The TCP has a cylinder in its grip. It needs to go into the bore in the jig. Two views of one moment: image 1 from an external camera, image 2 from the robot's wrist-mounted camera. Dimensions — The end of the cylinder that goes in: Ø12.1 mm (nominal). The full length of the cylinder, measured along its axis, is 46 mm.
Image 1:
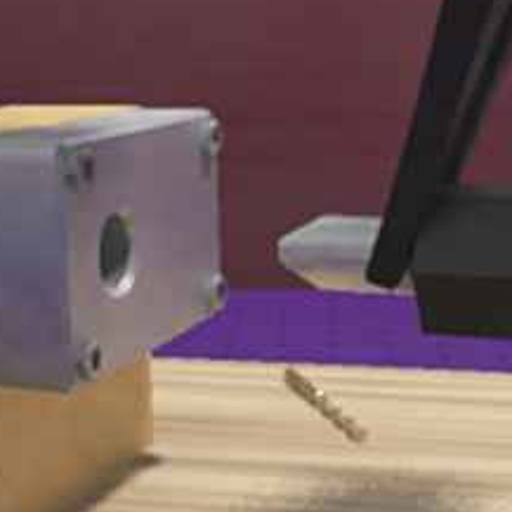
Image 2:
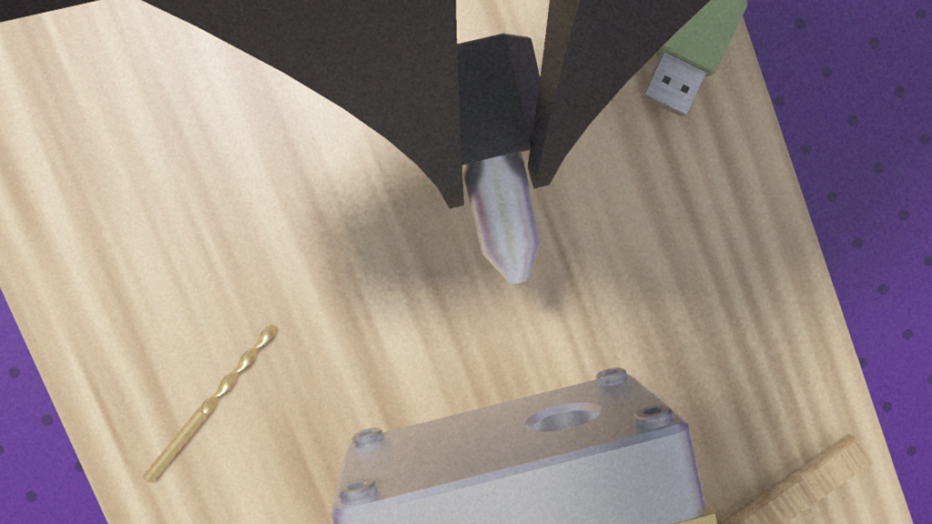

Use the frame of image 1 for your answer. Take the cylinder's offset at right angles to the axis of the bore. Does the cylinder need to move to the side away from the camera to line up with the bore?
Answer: No

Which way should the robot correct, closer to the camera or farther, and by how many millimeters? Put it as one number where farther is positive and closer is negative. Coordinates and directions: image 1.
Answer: -2.3 mm

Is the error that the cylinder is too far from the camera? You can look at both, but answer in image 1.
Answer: Yes

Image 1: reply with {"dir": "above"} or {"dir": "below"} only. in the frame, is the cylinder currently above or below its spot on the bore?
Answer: {"dir": "above"}
